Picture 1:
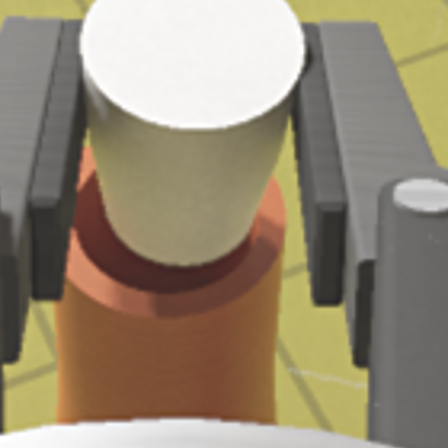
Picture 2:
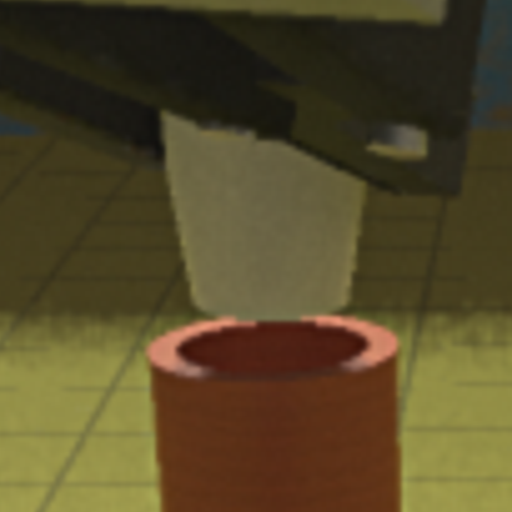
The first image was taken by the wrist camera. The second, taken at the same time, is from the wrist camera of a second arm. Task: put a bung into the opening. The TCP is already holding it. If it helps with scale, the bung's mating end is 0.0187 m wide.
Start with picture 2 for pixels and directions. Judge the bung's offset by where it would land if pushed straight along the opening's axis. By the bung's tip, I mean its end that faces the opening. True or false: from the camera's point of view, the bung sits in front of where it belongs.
True
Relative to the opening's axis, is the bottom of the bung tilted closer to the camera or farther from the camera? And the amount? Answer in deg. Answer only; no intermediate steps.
farther, 2 degrees
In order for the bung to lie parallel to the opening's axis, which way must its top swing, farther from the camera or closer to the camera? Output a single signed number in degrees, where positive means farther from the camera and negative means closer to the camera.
+2
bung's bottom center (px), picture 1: [180, 201]
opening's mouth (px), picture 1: [166, 214]
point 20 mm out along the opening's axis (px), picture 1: [166, 85]
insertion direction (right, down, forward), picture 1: [-0.01, 0.74, 0.67]
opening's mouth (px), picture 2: [273, 346]
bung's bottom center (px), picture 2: [270, 299]
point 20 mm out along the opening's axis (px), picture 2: [261, 127]
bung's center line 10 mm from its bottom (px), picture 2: [267, 189]
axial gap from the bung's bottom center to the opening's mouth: 5.1 mm
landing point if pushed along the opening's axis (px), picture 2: [273, 353]
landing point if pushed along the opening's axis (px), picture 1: [180, 232]
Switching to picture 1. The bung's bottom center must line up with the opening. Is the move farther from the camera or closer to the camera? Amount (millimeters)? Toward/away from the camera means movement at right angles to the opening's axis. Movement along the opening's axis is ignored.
farther, 2.2 mm
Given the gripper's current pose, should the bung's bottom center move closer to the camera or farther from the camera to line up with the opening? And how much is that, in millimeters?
farther, 2.2 mm
